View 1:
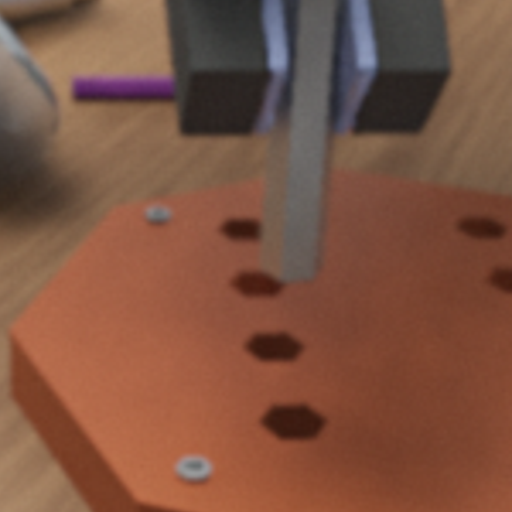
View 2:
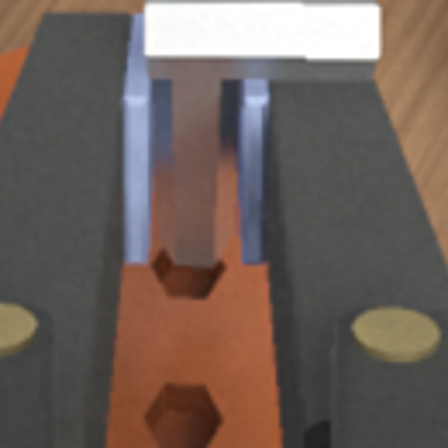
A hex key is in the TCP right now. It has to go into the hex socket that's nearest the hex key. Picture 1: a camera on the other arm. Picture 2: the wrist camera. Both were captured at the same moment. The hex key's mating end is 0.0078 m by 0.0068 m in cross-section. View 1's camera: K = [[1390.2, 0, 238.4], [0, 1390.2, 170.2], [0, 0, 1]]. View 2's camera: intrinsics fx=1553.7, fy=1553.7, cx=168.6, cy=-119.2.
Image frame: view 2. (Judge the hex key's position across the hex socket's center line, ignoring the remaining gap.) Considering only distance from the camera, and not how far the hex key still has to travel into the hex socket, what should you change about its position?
Move it farther from the camera
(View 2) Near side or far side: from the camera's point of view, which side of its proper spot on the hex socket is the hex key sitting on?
Near side
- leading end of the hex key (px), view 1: (291, 270)
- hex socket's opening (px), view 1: (293, 421)
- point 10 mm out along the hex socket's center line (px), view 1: (298, 351)
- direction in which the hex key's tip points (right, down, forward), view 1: [-0.05, 0.91, 0.42]
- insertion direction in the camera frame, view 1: [-0.05, 0.91, 0.42]
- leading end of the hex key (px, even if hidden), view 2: (195, 236)
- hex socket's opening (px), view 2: (188, 266)
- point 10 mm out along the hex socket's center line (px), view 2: (188, 230)
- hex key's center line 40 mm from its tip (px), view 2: (196, 34)
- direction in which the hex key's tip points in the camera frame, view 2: [0.01, 0.59, 0.81]
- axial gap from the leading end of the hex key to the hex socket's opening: 0.019 m
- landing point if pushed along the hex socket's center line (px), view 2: (194, 304)
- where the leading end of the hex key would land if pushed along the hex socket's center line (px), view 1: (281, 401)
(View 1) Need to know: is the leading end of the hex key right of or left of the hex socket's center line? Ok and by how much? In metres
left, 0.002 m
